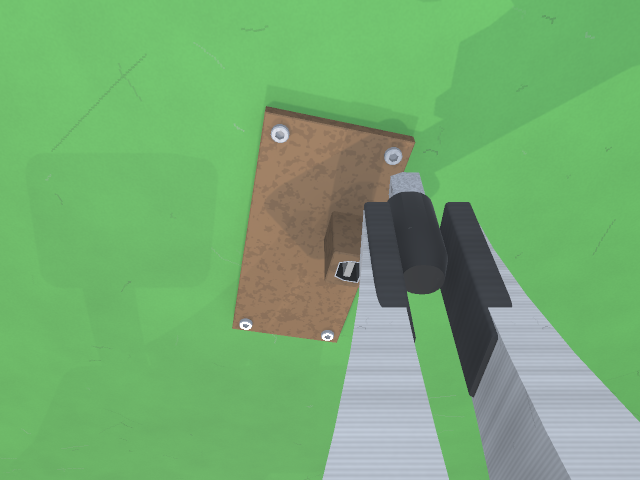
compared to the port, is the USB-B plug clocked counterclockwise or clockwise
counterclockwise

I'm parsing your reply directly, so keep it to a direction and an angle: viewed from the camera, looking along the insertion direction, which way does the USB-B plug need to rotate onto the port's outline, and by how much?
clockwise 12.5°

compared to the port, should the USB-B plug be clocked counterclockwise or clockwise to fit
clockwise

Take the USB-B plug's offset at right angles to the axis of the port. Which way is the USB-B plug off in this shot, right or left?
It's off to the right.

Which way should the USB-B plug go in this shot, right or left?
It should go left.

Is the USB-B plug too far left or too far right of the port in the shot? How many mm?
Right, 19 mm

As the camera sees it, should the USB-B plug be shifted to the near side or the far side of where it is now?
the far side

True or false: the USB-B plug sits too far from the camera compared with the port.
False

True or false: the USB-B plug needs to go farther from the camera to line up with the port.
True

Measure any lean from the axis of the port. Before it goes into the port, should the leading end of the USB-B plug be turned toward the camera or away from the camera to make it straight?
toward

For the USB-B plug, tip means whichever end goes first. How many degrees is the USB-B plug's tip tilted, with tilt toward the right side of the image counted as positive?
2.1°
